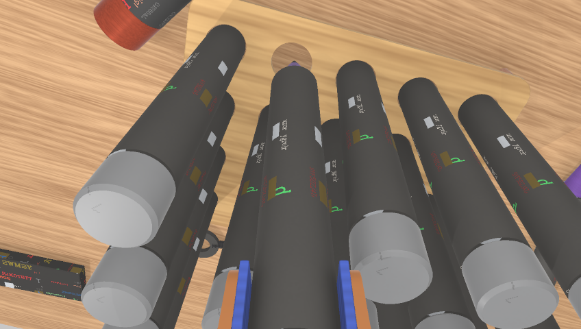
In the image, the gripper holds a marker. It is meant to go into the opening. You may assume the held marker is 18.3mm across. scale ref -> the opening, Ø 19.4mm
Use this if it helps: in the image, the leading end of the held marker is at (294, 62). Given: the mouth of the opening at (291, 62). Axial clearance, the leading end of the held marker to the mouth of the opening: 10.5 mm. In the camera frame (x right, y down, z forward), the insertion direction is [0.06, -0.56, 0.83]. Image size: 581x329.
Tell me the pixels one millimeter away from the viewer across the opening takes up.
2.1
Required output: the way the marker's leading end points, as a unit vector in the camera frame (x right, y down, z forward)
[0.00, -0.62, 0.78]
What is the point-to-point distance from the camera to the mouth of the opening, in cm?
19.3 cm
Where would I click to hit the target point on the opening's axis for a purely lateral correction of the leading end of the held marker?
(290, 71)
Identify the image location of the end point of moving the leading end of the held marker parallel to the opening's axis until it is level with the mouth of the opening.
(295, 54)
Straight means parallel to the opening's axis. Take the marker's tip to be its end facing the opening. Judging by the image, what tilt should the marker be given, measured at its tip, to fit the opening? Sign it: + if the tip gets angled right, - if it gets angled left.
3.9°
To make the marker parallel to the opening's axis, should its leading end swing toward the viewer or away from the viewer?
Away
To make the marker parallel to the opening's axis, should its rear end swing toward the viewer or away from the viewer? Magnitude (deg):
Toward, 3.7°
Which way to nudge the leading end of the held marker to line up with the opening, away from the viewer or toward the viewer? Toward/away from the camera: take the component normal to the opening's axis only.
Away
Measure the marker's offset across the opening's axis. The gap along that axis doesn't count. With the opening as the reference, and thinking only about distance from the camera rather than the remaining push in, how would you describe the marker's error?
Closer to the camera than the target
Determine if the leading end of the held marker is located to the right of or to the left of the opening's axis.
Right
